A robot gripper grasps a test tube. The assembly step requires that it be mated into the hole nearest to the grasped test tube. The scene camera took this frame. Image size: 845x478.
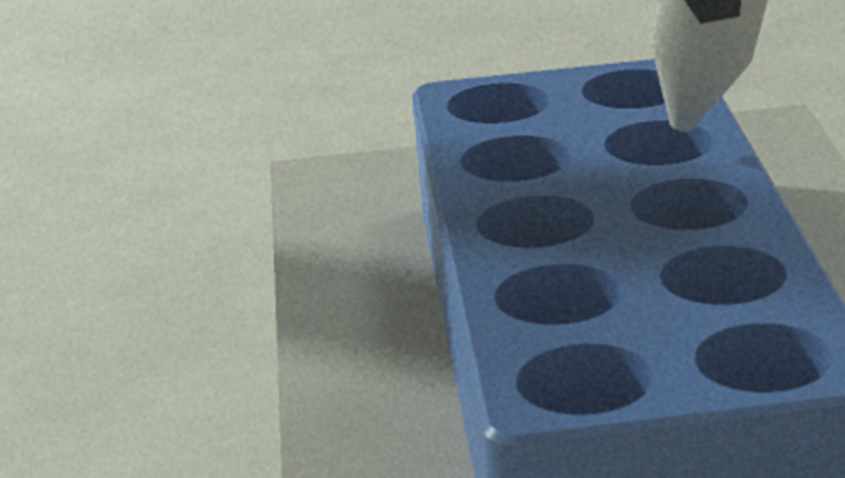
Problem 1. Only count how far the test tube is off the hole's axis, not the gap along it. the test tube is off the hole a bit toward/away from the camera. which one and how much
toward, 7.2 mm

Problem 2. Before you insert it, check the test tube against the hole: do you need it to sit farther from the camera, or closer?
Farther

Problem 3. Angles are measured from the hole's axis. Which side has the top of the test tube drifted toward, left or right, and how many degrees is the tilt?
Right, 12°

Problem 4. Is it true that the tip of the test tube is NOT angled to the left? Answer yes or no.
no

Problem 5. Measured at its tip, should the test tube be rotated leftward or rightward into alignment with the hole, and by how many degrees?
Rightward, 12°

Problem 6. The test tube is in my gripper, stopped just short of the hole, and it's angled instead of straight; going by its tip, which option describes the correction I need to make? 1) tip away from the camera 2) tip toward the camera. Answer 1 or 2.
2

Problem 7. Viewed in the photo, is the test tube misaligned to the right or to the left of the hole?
Right

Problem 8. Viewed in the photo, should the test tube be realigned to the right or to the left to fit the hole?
Left

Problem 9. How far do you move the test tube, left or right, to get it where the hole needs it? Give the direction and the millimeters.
6.1 mm left
